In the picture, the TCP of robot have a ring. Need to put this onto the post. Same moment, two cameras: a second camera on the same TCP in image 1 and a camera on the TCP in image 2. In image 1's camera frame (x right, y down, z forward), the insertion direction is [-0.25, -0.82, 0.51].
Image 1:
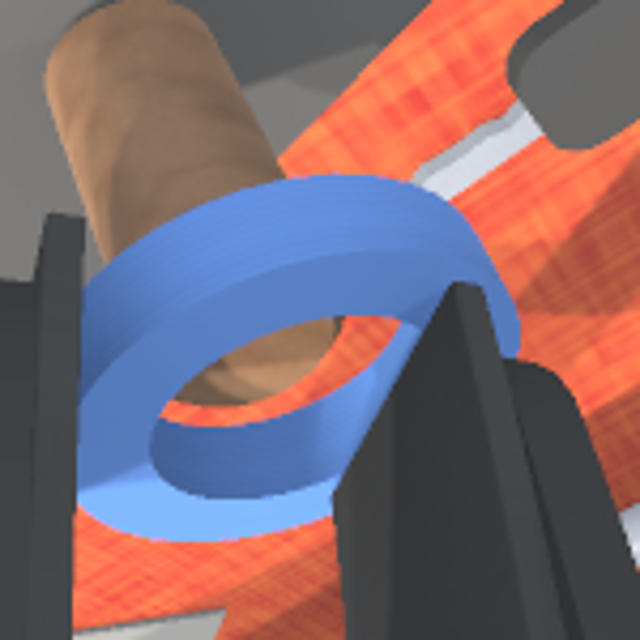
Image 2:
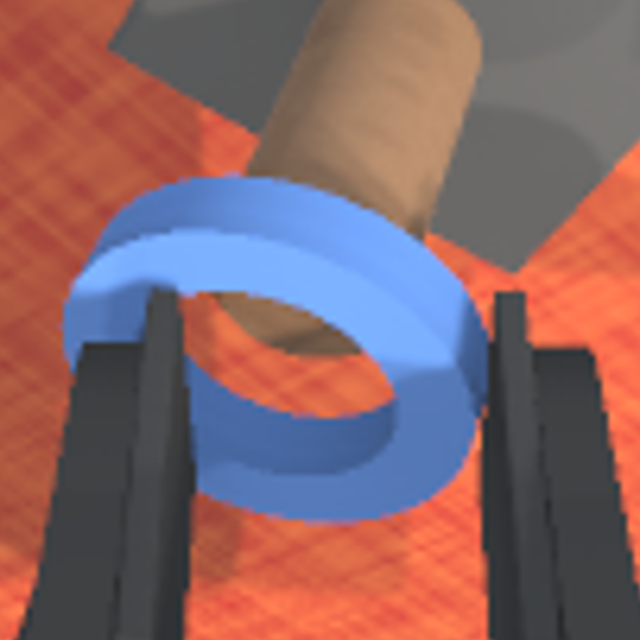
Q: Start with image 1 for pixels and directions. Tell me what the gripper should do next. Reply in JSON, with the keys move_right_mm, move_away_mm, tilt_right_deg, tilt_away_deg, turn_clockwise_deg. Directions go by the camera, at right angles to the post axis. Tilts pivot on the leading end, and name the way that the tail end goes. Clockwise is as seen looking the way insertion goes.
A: {"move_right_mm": -1.3, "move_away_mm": 1.5, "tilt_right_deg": 1, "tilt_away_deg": -2, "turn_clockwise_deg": 0}
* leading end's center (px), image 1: (268, 339)
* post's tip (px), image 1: (250, 352)
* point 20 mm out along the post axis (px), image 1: (361, 630)
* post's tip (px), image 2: (295, 304)
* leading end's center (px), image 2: (287, 328)
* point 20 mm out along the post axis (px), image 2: (204, 531)
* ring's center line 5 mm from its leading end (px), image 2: (266, 379)
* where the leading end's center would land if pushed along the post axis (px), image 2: (290, 321)
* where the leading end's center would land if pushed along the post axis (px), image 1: (265, 331)
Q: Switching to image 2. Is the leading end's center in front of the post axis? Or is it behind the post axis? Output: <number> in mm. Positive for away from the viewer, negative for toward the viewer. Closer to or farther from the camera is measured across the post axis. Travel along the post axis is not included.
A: 2.0
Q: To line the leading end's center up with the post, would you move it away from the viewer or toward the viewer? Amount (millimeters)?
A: toward, 2.0 mm
